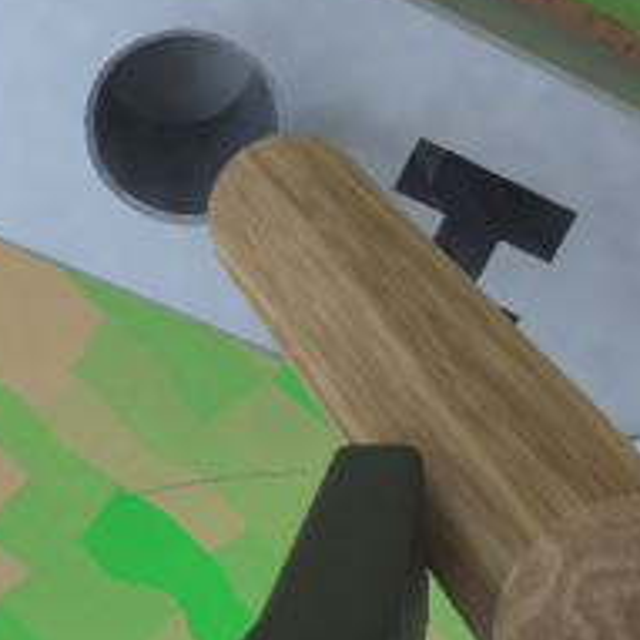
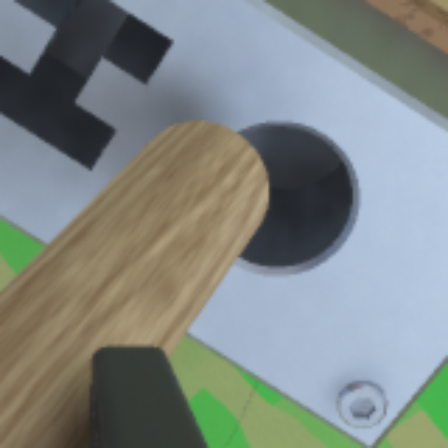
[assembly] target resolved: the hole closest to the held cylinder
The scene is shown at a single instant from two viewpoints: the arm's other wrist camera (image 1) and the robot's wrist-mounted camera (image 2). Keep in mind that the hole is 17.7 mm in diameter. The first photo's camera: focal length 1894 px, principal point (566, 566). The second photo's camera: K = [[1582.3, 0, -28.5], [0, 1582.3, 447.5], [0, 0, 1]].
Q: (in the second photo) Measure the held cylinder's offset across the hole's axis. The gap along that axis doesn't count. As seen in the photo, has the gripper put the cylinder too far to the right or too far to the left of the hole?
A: It has put it too far to the left.

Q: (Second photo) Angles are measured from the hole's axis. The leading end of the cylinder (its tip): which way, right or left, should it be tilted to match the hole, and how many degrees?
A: Left, 9°

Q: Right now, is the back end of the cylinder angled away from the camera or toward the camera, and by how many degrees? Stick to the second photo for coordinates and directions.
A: Away from the camera, 2 degrees

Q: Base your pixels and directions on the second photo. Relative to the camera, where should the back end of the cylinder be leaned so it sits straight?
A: Toward the camera

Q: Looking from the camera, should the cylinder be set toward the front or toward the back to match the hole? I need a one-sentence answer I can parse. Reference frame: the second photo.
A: It should be set toward the back.

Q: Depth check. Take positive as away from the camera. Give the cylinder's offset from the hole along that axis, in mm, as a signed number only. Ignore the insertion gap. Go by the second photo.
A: -3.8
